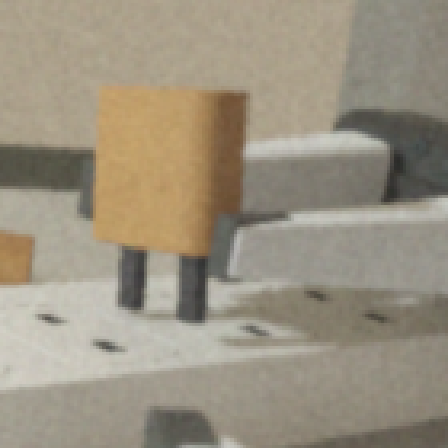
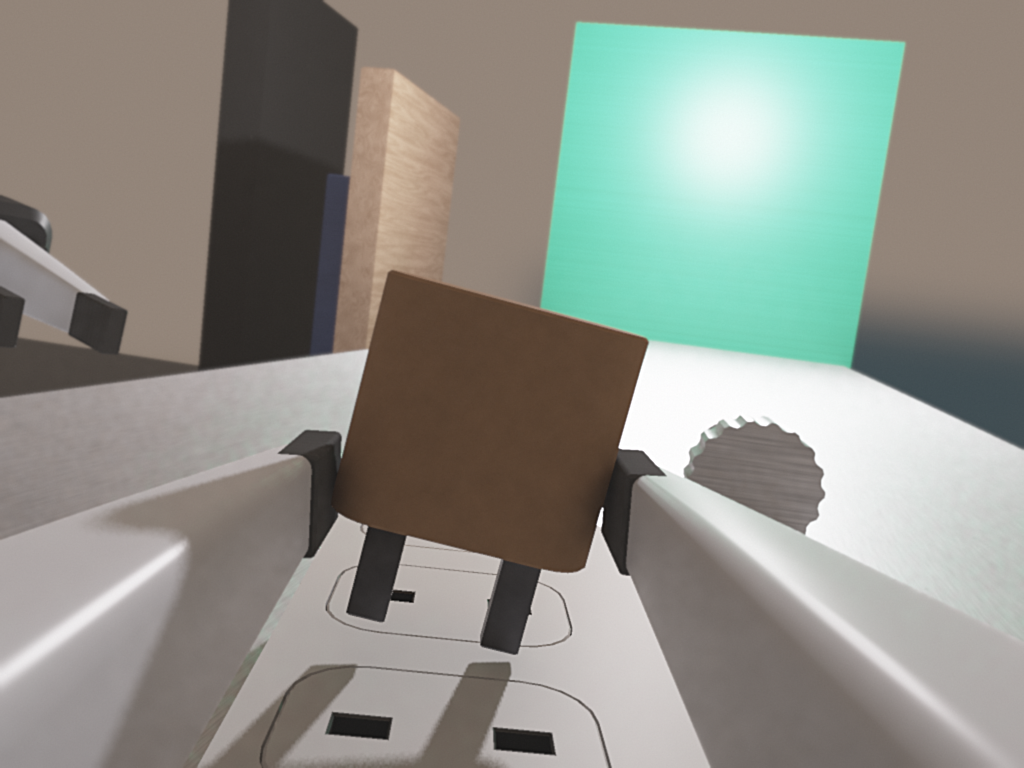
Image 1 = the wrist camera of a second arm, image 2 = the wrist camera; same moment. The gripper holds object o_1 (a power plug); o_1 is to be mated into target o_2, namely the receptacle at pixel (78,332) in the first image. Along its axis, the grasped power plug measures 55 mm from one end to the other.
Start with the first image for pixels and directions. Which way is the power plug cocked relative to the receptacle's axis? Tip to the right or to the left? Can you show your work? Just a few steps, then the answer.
Tip at (160, 316)
50 mm back along its center line: (171, 108)
If it were straight, that would be at (190, 111)
The difference has a component of 19.4 px to the left
At about 4.24 px/mm, that's 19.4 / 4.24 = 4.6 mm
Its top leans asin(4.6 / 50) = 5° that way, so its tip points to the right
Final answer: right

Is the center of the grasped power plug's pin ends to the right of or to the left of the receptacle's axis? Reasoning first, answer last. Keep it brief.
Tip at (160, 316), receptacle at (78, 332)
Gap along the axis ≈ 3.2 mm
Pushed straight in, it lands at (158, 328)
Its miss has a component of 77.9 px to the right
Scale that way ≈ 4.17 px/mm
Offset = 77.9 / 4.17 = 18.7 mm
Final answer: right

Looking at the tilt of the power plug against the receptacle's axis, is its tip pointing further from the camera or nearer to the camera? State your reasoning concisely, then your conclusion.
If it were straight, the power plug would be seen about 75° from end-on
It's seen about 81° from end-on
Its top leans 81 - 75 = 6° further from the camera, so its tip points nearer to the camera
Final answer: nearer

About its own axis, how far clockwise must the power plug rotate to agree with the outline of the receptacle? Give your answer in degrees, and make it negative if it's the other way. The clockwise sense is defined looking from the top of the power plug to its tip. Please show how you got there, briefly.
Across its tip, its midline runs from (153, 316) to (166, 315)
Matched to the receptacle, that would run from (154, 316) to (166, 315)
So it's rolled about 1° clockwise
Final answer: -1

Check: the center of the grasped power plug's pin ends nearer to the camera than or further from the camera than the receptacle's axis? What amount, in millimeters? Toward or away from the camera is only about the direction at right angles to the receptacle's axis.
13.1 mm further

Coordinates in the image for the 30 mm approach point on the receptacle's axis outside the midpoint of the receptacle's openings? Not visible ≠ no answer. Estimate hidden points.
(95, 207)

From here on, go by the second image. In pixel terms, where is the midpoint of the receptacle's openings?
(451, 601)

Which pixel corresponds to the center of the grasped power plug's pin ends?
(432, 631)

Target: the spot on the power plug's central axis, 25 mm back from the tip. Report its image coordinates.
(471, 485)

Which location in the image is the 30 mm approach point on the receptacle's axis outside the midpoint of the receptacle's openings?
(469, 444)

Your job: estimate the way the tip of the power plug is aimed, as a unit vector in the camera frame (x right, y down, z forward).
[-0.26, 0.96, 0.11]

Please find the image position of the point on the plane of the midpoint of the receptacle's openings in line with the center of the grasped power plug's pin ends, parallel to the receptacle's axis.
(430, 650)

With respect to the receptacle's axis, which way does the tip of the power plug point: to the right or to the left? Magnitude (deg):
8° left
